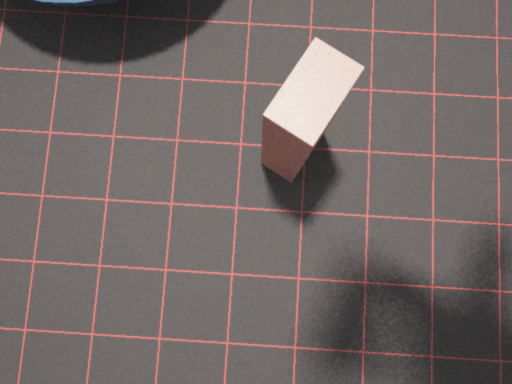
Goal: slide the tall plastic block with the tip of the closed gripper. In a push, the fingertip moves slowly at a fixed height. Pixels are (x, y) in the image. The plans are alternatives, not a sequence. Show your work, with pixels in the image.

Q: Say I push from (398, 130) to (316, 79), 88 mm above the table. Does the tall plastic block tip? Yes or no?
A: Center of mass: (300, 126)
The push is 88 mm up, and the edge of the base is 13 mm past the center of mass.
Tipping takes table friction over about 0.1, and most tables have more.
Answer: Yes

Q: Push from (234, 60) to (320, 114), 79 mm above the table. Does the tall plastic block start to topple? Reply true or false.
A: Center of mass: (300, 126)
The push is 79 mm up, and the edge of the base is 12 mm past the center of mass.
Tipping takes table friction over about 0.2, and most tables have more.
Answer: true
